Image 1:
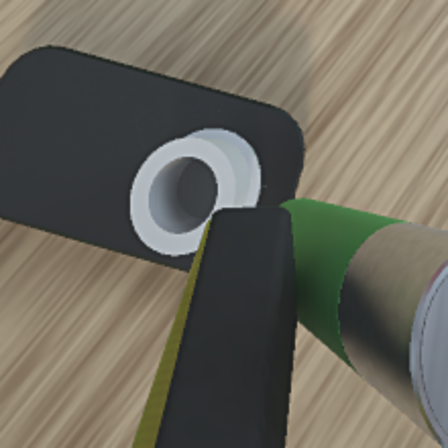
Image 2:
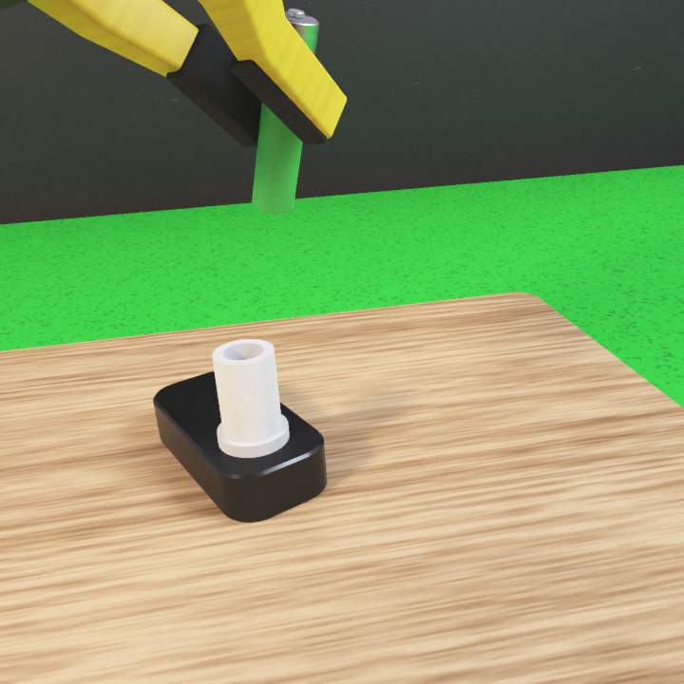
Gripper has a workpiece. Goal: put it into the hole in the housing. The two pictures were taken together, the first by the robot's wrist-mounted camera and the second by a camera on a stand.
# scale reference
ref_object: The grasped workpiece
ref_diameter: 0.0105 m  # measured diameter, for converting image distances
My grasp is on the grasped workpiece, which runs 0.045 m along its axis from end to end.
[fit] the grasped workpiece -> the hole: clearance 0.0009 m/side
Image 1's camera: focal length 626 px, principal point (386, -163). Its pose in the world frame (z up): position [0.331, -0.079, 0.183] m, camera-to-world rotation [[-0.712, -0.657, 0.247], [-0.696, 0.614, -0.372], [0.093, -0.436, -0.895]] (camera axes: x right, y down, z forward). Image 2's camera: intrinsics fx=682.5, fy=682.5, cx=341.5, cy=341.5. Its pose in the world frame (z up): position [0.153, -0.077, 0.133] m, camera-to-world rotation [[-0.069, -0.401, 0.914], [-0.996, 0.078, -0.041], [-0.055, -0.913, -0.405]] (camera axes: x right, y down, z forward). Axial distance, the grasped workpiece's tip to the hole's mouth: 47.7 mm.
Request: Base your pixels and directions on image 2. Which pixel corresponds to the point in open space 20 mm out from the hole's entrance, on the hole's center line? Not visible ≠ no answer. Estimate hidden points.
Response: (235, 289)
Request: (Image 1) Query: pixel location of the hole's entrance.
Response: (183, 194)
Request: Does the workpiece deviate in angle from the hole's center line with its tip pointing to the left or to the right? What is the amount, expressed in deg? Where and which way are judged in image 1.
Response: Left, 17 deg
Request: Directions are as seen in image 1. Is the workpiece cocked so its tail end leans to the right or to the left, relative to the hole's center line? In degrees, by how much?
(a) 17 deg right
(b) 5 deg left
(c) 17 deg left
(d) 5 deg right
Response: a
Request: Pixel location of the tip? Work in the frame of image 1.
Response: (297, 249)
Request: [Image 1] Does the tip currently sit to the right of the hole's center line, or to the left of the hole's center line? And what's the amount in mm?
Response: Right, 23 mm
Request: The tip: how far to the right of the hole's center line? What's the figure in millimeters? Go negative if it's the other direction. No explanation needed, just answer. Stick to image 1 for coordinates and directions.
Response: 23
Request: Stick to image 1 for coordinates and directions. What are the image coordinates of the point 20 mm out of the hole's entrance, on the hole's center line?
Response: (157, 203)
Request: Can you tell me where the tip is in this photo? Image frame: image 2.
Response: (272, 204)
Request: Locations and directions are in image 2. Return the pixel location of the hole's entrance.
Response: (243, 351)
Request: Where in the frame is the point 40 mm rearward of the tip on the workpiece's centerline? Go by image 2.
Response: (293, 36)
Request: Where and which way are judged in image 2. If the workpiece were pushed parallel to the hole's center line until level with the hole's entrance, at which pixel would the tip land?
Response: (288, 374)
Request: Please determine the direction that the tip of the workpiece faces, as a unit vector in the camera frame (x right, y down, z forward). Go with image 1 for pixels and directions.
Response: [-0.38, 0.41, 0.83]
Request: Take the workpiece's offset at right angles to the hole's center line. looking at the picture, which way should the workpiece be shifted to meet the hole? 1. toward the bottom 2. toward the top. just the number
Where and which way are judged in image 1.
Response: 2
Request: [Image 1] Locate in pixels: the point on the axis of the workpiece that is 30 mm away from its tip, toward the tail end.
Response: (399, 301)
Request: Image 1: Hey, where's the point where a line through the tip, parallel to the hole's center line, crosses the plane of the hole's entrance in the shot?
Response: (306, 210)
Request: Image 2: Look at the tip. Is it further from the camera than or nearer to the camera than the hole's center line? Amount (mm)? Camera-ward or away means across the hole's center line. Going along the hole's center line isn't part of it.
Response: Nearer, 19 mm
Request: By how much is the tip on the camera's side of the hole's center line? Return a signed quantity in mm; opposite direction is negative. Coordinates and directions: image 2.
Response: 19
